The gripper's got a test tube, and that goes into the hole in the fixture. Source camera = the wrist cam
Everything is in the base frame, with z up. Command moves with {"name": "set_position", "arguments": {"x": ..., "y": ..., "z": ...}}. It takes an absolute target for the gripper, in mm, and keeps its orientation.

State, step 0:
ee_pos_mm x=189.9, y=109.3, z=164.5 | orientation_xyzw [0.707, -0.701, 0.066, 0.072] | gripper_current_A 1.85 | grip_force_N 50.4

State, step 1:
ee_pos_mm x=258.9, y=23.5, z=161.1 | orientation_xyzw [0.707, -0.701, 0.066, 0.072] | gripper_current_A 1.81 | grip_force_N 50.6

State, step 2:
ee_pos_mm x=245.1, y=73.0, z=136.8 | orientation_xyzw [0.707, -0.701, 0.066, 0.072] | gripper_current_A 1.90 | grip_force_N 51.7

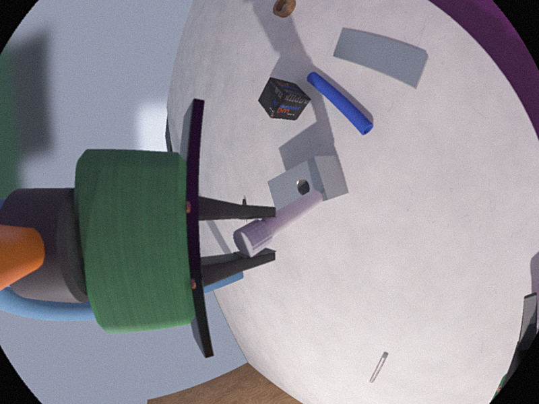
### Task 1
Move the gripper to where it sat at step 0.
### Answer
{"name": "set_position", "arguments": {"x": 189.9, "y": 109.3, "z": 164.5}}
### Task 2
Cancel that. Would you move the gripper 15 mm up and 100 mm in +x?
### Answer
{"name": "set_position", "arguments": {"x": 345.1, "y": 73.0, "z": 151.8}}
